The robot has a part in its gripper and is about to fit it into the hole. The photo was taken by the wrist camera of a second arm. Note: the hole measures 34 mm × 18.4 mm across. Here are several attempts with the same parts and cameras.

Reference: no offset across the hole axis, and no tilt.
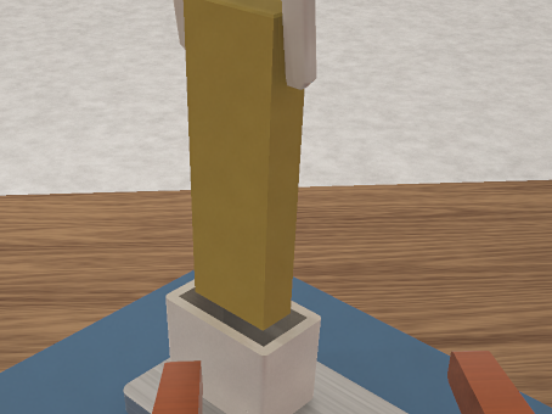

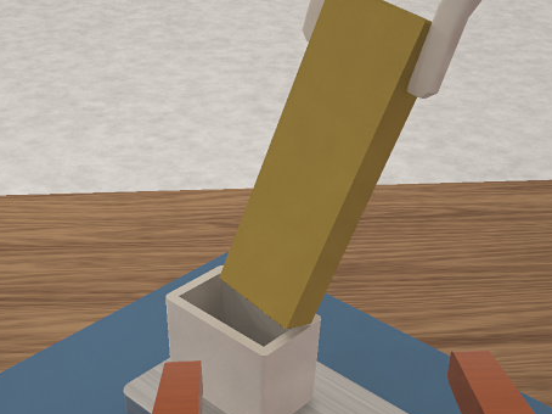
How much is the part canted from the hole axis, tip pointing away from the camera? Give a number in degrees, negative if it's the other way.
-9
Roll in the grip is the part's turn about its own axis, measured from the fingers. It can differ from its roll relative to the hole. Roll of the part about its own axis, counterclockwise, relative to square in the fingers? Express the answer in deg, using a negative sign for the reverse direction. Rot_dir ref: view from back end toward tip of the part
0
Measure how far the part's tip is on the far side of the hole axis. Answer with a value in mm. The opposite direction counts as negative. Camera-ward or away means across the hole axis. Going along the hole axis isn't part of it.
-2
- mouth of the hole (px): (241, 306)
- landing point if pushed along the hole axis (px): (263, 312)
